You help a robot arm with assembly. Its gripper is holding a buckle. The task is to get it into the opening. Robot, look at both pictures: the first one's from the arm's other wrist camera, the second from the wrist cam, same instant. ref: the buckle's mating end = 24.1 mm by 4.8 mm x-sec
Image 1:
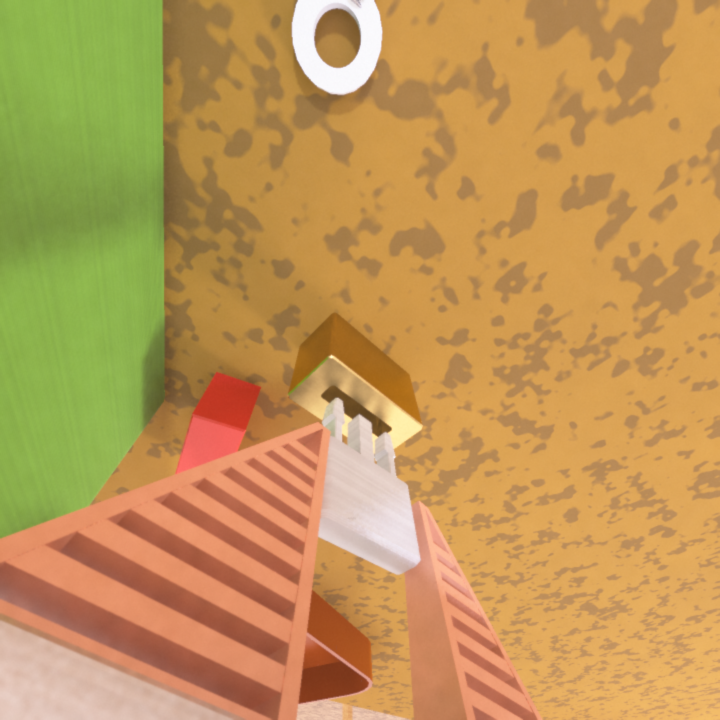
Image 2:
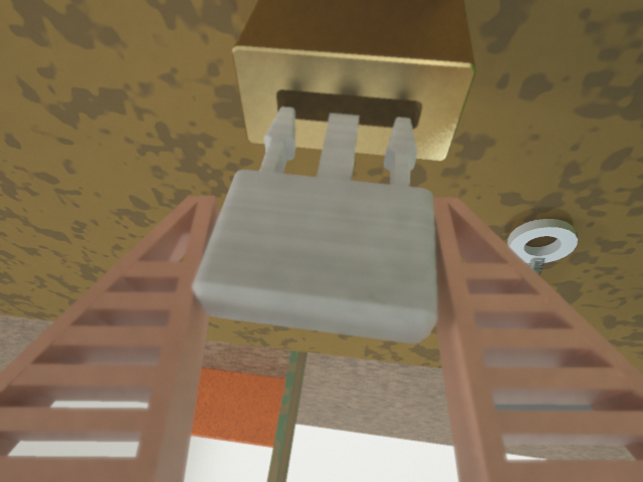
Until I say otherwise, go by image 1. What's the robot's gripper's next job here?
It's lined up and straight, so guide it straight in.

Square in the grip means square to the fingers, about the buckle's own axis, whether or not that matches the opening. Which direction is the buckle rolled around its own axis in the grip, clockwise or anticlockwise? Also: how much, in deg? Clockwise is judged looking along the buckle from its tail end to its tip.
0 degrees
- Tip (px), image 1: (359, 421)
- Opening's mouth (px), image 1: (357, 413)
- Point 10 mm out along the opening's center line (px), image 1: (358, 437)
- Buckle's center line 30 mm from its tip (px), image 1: (363, 518)
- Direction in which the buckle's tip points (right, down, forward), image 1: [-0.03, -0.54, 0.84]
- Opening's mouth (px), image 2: (347, 110)
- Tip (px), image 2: (344, 124)
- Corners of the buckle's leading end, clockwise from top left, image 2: (280, 106), (411, 118), (405, 141), (282, 130)
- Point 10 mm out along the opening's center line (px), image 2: (341, 147)
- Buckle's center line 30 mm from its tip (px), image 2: (318, 273)
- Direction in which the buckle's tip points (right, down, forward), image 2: [0.14, -0.80, 0.59]
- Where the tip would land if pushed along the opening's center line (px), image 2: (346, 111)
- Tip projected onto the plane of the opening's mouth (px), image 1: (359, 413)
